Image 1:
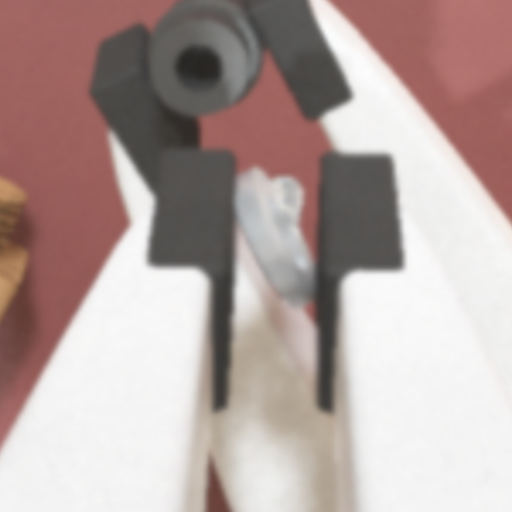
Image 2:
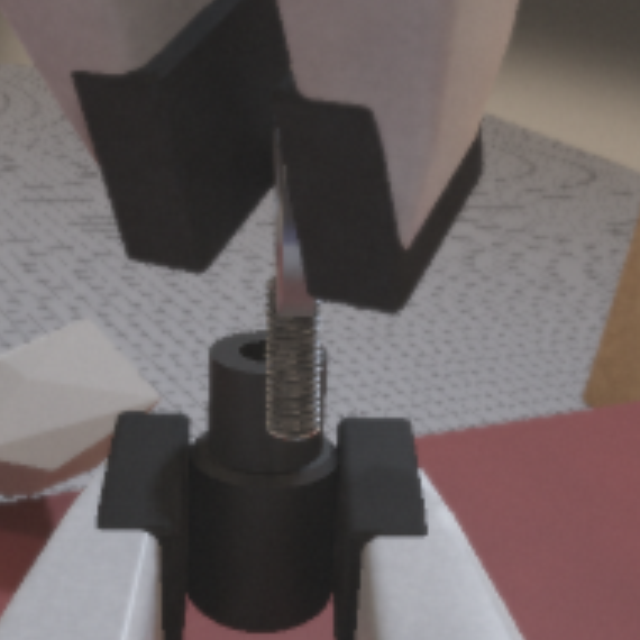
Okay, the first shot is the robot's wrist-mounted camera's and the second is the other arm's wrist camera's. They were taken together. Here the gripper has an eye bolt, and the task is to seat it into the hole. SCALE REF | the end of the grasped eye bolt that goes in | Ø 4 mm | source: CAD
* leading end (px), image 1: x=283, y=194
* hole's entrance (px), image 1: x=199, y=68
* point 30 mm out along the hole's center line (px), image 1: x=169, y=127
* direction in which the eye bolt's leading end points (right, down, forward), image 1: [0.03, -0.09, 1.00]
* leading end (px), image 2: x=293, y=429
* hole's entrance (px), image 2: x=268, y=351
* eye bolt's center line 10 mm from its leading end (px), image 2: x=293, y=296
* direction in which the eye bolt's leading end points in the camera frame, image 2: [0.00, 0.96, 0.27]
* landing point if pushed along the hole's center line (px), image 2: x=292, y=432
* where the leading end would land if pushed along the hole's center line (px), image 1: x=283, y=193

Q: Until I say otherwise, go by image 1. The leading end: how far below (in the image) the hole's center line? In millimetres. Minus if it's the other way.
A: 13.4

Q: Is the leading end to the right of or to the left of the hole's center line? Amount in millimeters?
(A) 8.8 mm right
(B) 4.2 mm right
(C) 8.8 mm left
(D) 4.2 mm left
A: A

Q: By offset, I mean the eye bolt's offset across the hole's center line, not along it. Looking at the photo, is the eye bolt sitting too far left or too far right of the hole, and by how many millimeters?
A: Too far right, 8.8 mm

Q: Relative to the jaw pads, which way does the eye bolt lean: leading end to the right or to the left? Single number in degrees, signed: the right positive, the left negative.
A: 3.0

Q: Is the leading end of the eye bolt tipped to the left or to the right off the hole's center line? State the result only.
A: right

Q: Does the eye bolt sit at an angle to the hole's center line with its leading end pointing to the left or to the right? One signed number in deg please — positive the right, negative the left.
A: 2.8

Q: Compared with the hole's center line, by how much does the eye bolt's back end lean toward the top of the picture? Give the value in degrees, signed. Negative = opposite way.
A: 0.3

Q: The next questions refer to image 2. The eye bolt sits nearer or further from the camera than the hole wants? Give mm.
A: Nearer, 15.9 mm.

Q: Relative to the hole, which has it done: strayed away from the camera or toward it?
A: toward

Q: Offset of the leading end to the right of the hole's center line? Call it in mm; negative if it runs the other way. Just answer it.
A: 2.2
